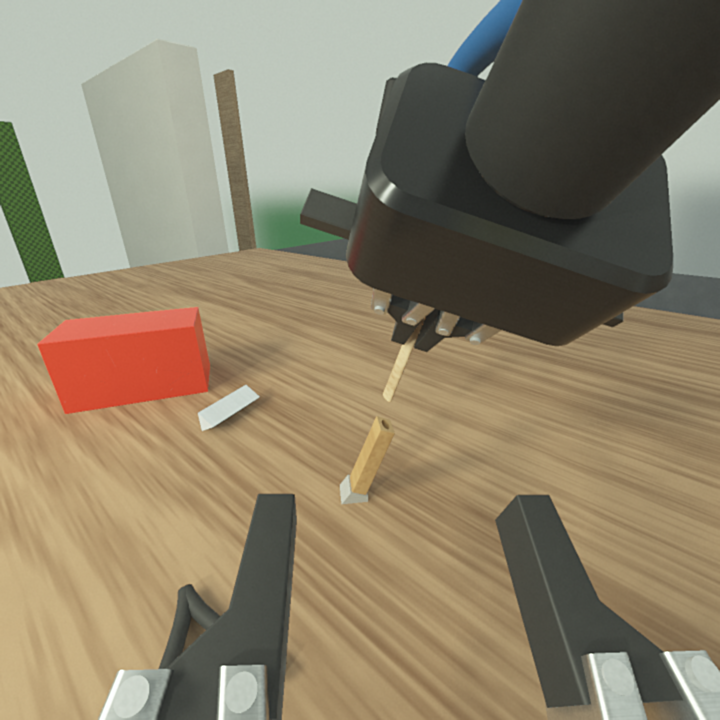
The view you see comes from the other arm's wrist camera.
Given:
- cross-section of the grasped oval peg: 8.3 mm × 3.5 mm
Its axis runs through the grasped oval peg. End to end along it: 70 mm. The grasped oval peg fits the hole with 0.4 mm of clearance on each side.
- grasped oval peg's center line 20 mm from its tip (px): (398, 368)
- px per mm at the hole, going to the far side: 0.9
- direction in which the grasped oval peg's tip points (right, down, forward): [-0.29, 0.85, 0.43]
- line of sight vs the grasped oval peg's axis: 60°
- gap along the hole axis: 9.4 mm
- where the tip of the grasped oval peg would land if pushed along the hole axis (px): (380, 412)
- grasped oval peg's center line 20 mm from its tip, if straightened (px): (400, 368)
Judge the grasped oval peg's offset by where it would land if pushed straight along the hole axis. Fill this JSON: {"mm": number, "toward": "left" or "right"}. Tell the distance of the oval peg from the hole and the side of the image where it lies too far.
{"mm": 5.3, "toward": "left"}
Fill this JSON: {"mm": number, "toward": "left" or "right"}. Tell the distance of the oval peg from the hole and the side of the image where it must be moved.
{"mm": 5.3, "toward": "right"}
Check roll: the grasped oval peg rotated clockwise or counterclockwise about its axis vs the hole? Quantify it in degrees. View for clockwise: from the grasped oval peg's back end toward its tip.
Can't tell exactly from this view: probably between 8° counterclockwise and 40° counterclockwise. I'd look again from closer, or from another side.
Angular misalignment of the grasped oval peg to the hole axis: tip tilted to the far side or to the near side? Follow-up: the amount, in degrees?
5° to the far side
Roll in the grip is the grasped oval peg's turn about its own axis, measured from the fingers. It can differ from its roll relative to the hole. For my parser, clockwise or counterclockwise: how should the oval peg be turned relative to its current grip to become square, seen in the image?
clockwise
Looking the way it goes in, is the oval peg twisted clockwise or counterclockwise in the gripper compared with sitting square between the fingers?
It's twisted counterclockwise in the gripper.
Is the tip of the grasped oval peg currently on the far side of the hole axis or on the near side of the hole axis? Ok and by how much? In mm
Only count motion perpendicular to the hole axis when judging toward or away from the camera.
11.3 mm to the far side
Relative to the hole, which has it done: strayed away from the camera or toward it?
away
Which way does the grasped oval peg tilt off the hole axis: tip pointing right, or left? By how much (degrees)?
2° right
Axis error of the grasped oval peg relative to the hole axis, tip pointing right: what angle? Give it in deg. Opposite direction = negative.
+2
